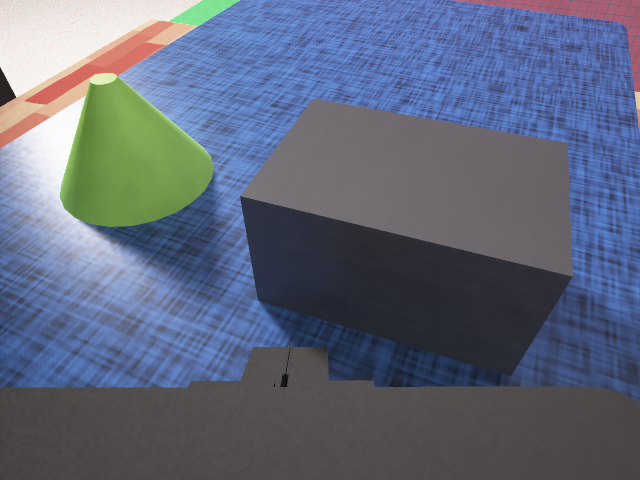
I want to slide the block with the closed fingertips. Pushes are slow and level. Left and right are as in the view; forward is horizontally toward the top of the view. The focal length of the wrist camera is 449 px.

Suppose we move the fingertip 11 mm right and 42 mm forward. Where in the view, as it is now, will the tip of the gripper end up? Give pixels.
[325, 267]

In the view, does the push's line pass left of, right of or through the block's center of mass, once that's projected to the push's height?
Left of it

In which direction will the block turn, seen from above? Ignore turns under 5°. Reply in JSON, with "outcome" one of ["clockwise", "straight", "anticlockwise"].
{"outcome": "clockwise"}

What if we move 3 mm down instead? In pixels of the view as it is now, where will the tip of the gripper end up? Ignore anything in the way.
[291, 371]

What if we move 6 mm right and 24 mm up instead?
[308, 326]
